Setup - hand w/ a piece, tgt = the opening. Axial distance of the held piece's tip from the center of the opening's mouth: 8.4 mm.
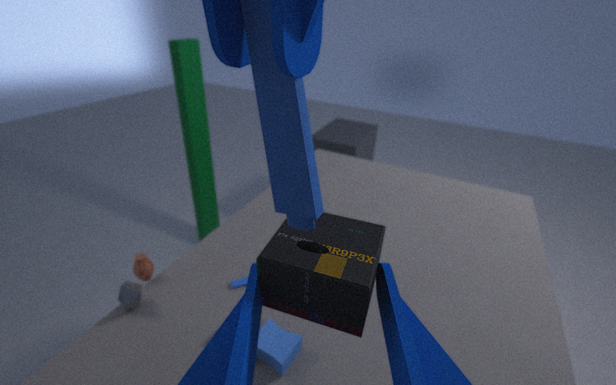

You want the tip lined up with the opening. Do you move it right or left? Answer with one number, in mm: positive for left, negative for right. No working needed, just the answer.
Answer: -3.8
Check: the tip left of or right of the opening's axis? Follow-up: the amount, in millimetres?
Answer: Left, 3.8 mm
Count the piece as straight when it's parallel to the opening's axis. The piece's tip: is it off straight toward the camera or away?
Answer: Toward, by 3°.
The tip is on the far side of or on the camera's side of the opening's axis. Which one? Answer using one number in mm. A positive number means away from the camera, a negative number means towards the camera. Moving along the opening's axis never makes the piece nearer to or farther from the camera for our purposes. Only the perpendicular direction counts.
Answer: -0.6
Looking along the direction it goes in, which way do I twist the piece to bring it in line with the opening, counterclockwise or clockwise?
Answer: Twist it 10° counterclockwise.
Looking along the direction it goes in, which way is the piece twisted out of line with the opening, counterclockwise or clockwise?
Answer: It's twisted 10° clockwise out of line.
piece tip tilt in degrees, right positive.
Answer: 9
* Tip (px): (301,226)
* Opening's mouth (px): (312,246)
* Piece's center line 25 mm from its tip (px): (289,152)
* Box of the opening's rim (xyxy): [296, 240, 329, 253]
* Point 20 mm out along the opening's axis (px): (315,194)
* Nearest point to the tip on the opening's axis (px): (313,226)
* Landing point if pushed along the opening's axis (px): (300,247)
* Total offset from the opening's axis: 3.9 mm
